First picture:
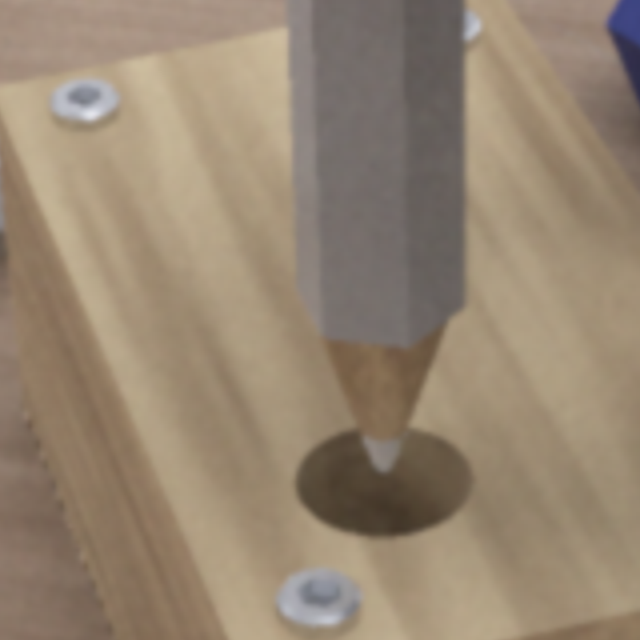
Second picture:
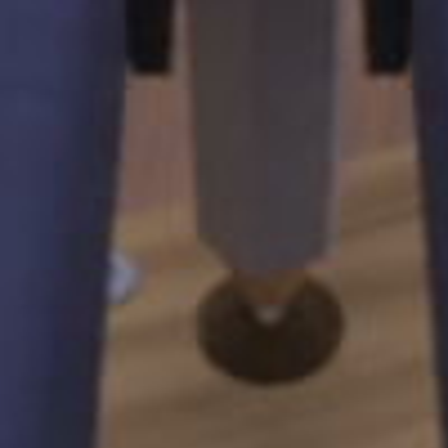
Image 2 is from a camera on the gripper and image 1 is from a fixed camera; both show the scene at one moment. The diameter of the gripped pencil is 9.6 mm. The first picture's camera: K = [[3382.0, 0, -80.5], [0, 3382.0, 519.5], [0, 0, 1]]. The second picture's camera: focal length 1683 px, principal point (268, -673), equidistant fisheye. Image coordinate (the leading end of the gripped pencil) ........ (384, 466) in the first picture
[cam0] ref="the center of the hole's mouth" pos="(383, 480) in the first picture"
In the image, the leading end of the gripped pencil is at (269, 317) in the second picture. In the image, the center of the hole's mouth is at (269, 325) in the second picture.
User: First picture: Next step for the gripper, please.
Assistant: It's lined up and straight, so slide it straight in.
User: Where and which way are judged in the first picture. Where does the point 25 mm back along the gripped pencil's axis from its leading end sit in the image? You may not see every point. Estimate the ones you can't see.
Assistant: (377, 106)
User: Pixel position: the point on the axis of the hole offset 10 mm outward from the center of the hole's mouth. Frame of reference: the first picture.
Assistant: (380, 344)
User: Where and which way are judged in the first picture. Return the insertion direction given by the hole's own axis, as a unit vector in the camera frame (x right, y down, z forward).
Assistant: [0.10, 0.76, 0.64]
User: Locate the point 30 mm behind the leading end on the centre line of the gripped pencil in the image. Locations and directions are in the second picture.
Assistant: (269, 39)
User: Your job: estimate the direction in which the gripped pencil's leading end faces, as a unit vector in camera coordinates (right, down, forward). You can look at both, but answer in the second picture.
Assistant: [0.00, 0.91, 0.40]
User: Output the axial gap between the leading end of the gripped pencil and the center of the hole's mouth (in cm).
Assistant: 0.11 cm
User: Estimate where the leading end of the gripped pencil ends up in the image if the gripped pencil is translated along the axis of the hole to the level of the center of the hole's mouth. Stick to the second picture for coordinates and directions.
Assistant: (269, 325)
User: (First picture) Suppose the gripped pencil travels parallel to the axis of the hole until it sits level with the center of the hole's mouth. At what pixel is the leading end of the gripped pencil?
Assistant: (384, 480)
